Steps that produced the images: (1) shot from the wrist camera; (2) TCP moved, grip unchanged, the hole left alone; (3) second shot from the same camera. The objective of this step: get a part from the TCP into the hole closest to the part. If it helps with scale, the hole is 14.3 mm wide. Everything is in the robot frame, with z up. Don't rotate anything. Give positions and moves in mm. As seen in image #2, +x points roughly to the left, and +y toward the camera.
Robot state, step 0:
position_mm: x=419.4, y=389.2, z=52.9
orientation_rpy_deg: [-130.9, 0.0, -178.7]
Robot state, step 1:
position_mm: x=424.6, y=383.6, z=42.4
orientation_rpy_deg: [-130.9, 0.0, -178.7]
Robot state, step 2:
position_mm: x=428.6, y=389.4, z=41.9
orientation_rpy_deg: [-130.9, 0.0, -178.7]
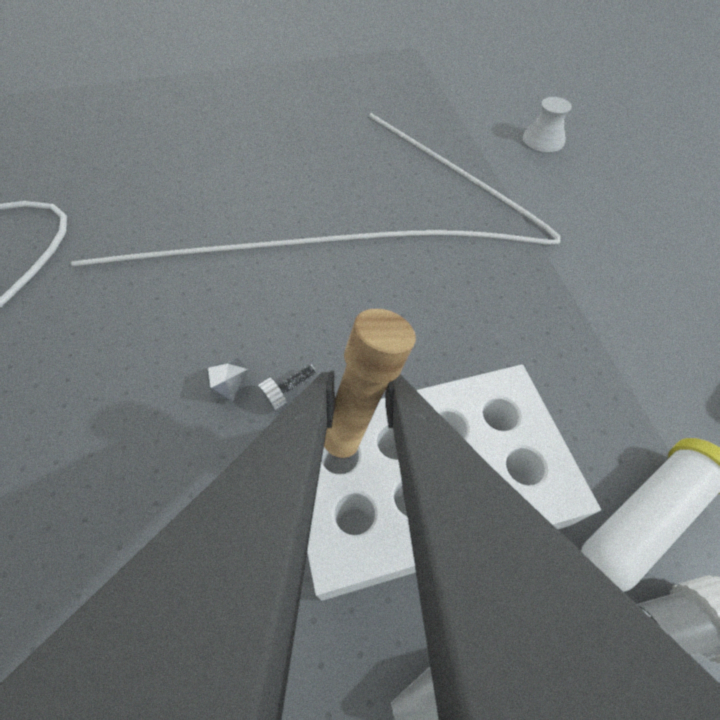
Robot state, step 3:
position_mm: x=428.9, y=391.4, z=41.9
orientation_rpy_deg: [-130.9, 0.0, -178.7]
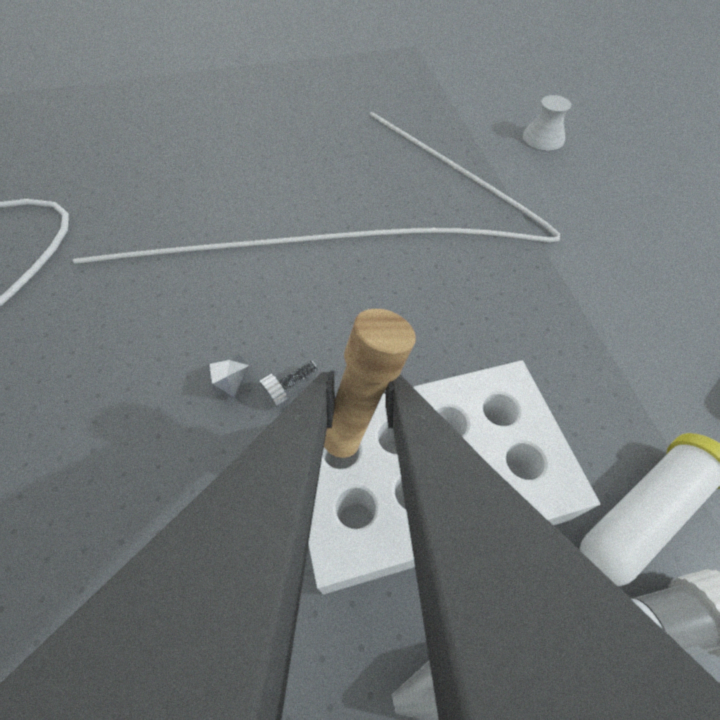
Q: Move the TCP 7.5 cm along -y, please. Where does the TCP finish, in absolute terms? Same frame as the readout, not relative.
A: x=428.9, y=316.4, z=41.9
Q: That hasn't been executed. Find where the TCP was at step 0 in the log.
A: x=419.4, y=389.2, z=52.9
